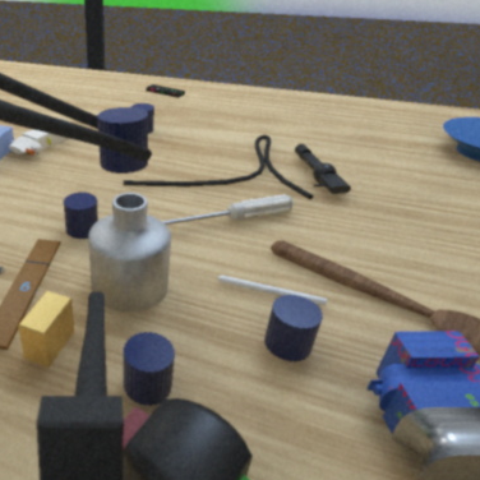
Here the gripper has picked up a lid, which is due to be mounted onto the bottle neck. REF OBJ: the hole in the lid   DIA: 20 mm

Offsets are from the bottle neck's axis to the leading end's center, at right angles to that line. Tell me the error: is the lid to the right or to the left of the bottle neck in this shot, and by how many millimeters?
To the left, 3 millimeters
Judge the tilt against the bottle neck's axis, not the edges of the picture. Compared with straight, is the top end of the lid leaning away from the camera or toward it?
Away
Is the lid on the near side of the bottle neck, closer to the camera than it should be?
Yes
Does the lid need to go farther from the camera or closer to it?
Farther from the camera, by 10 mm.
